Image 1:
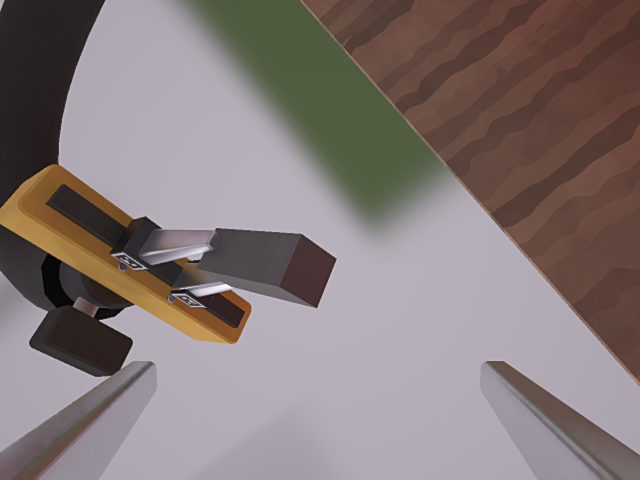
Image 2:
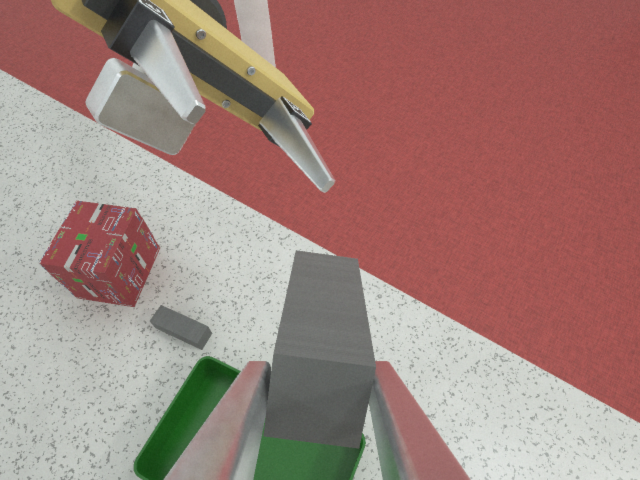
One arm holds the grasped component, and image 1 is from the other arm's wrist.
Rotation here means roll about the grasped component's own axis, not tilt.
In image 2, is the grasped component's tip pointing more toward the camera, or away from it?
away
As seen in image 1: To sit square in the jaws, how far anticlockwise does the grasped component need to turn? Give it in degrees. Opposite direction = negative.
-8
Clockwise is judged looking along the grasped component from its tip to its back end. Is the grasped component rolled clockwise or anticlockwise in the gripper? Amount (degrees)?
anticlockwise, 8 deg
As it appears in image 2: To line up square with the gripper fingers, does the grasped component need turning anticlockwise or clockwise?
anticlockwise
